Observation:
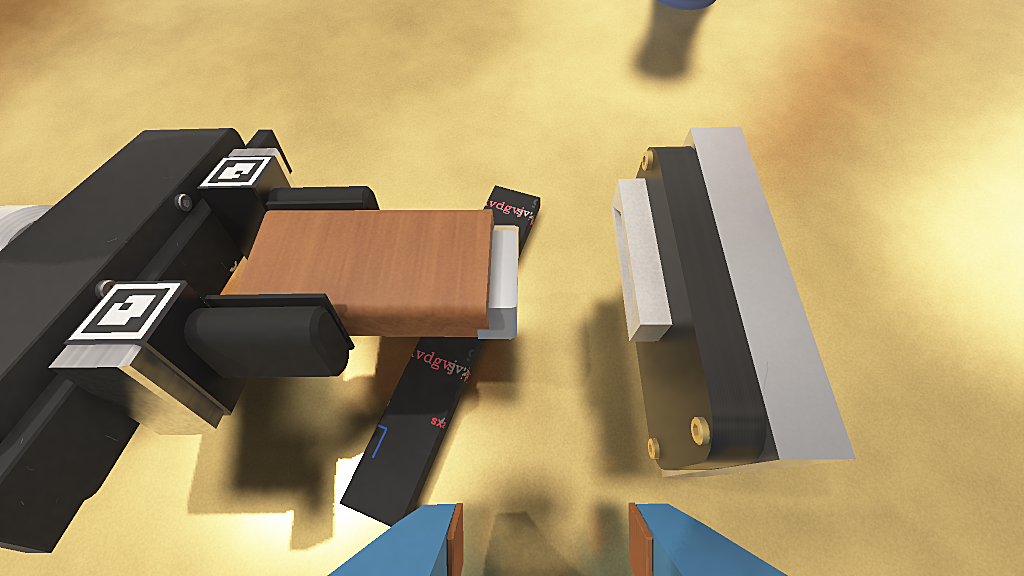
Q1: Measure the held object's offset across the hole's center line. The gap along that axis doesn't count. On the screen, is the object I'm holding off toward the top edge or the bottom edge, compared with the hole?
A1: bottom

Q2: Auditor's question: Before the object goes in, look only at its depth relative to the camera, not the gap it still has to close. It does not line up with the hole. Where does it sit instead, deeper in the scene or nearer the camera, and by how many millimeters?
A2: Deeper in the scene, 3.4 mm
